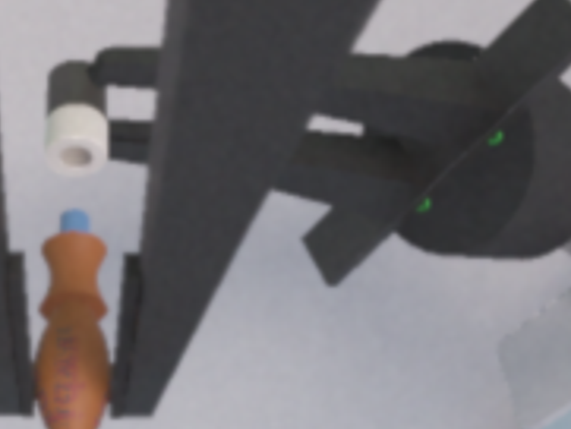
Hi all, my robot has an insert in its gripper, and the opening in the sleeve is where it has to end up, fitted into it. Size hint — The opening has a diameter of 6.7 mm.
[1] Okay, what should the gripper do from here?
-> It's lined up and straight, so push it straight in.
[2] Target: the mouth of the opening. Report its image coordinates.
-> (75,157)
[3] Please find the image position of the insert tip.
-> (74,217)
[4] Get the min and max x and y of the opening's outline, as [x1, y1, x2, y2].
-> [59, 146, 92, 168]
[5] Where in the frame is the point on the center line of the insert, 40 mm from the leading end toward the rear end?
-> (72,399)
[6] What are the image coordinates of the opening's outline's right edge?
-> (92,158)
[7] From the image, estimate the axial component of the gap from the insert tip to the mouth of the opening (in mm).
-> 15.9 mm
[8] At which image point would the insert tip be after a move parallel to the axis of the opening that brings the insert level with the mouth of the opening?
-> (75,157)
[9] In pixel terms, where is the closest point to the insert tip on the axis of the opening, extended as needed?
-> (74,217)
